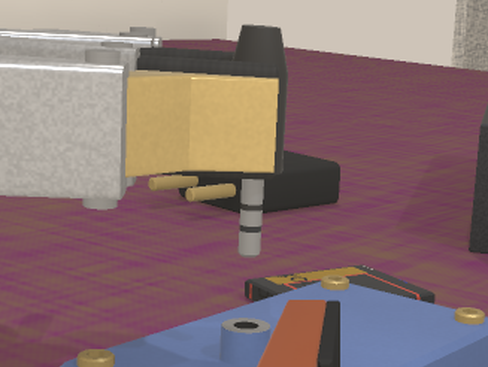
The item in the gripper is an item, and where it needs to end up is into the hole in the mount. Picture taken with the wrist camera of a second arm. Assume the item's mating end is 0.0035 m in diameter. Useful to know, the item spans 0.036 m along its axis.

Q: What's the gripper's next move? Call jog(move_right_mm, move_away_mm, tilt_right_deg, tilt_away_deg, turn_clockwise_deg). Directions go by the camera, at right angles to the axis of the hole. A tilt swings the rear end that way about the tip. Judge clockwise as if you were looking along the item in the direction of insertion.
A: jog(0.1, 0.2, 0, 0, 0)
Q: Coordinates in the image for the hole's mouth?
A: (246, 325)
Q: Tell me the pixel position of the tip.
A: (248, 255)
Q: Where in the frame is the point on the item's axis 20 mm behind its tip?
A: (255, 132)
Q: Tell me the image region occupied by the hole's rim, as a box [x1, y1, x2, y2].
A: [233, 321, 258, 329]
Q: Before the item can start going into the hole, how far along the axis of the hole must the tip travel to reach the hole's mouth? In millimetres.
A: 11.9 mm
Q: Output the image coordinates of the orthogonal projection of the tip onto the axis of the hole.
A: (249, 255)
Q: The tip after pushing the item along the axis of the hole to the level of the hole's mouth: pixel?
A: (245, 325)
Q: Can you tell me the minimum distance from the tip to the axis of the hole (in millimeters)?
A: 0.2
